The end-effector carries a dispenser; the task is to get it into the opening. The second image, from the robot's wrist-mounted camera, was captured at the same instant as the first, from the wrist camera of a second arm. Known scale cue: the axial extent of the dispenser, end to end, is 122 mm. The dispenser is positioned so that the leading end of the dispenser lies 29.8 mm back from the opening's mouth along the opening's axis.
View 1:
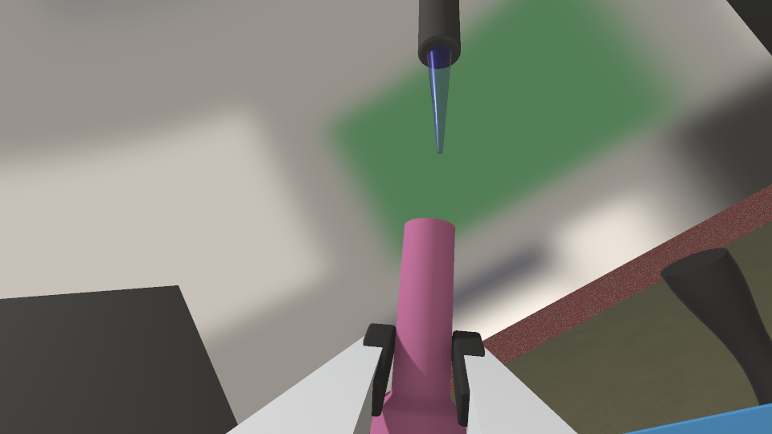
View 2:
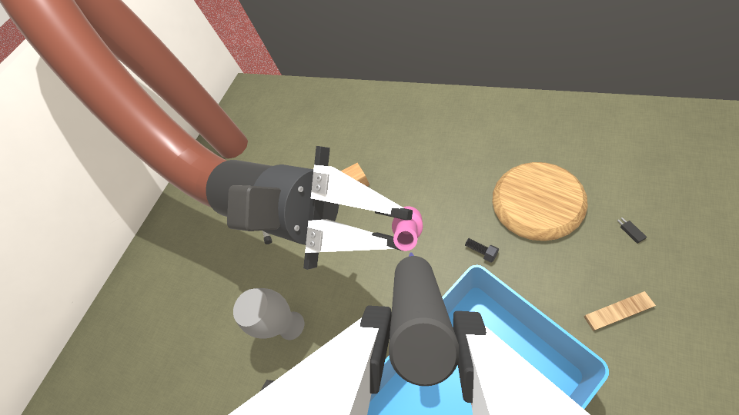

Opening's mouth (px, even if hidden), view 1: [429, 227]
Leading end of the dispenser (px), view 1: [439, 152]
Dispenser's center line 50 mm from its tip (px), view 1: [439, 48]
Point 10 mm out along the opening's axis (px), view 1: [431, 198]
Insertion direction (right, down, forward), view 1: [-0.09, 0.93, -0.37]
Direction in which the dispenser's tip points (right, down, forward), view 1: [-0.05, 0.91, -0.40]
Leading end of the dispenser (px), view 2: [411, 254]
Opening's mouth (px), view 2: [405, 239]
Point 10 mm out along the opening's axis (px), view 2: [404, 242]
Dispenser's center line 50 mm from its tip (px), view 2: [414, 276]
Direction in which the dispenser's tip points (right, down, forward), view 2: [0.08, -0.06, 0.99]
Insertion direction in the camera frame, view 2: [0.12, -0.10, 0.99]
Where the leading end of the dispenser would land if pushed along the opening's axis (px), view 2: [411, 243]
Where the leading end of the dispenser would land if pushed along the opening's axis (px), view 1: [436, 232]

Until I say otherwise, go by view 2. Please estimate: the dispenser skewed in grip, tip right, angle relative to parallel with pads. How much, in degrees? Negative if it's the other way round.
-3.6

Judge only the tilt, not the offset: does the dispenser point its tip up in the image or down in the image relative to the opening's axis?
Down

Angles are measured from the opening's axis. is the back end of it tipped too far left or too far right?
right

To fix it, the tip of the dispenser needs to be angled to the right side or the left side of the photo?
It needs to be angled to the right side.

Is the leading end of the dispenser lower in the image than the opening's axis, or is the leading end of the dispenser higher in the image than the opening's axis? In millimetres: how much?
Lower, 2.7 mm

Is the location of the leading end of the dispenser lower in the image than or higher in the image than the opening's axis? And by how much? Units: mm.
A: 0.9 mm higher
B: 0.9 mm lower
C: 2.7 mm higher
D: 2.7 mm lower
D

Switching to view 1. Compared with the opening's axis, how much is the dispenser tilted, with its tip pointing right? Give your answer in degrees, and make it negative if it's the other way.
2.6

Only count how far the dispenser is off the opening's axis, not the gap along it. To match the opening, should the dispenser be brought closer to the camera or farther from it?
Closer

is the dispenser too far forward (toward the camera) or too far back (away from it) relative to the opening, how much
too far back, 4.4 mm
